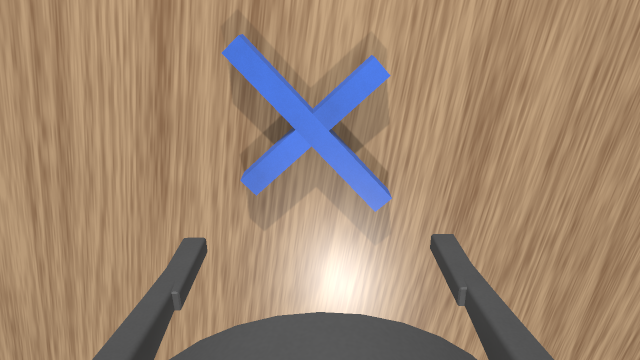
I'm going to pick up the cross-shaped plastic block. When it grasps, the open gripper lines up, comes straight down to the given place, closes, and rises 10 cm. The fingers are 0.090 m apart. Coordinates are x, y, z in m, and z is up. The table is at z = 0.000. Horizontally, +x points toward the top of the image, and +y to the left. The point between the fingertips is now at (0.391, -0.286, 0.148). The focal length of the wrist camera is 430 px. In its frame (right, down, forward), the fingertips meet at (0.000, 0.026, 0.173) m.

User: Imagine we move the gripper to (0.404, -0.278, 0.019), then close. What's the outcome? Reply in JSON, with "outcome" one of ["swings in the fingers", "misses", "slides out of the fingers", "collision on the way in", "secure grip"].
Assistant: {"outcome": "misses"}
